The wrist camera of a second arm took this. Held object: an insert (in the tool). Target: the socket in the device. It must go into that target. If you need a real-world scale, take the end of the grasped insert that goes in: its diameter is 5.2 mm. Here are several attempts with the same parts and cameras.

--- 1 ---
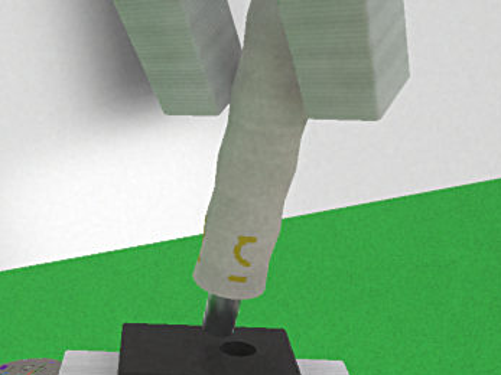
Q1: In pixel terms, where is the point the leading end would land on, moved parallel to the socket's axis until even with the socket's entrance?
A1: (216, 346)

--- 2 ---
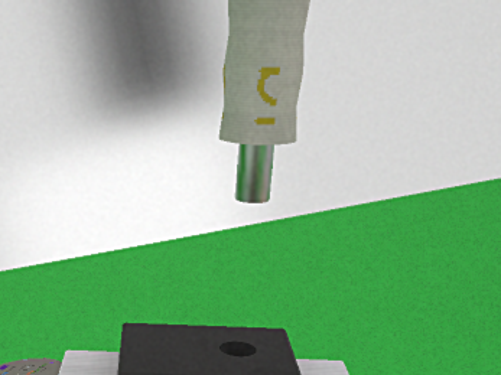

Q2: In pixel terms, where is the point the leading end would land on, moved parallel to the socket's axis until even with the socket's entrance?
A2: (238, 345)
